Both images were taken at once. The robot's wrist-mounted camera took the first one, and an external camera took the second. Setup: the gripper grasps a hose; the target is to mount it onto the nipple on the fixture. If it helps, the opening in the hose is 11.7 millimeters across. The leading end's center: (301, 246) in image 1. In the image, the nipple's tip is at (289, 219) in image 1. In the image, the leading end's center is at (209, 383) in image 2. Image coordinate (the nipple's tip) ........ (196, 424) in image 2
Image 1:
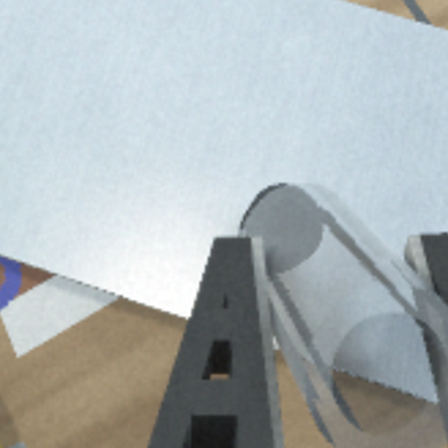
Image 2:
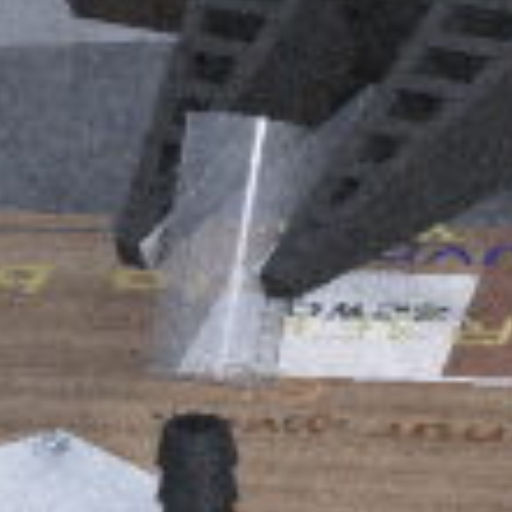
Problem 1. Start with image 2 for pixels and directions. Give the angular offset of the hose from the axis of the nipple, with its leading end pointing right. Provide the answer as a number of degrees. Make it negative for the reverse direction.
-11
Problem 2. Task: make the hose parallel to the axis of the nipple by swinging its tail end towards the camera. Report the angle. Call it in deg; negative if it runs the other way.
22
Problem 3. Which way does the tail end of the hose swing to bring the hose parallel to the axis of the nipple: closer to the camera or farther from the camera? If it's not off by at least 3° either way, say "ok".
Closer
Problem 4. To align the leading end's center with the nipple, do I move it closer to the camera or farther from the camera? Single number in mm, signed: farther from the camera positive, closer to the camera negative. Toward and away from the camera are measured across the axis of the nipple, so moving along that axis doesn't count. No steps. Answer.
-3.6
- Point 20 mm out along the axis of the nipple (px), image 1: (309, 198)
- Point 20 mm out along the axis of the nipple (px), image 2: (192, 280)
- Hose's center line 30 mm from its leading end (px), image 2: (246, 160)
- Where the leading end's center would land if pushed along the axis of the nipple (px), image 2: (210, 415)
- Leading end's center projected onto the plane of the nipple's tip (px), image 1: (296, 249)
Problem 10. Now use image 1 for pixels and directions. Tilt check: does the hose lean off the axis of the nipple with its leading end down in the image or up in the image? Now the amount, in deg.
Up, 24°
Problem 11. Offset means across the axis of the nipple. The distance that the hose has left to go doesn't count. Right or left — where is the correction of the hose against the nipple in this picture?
Left
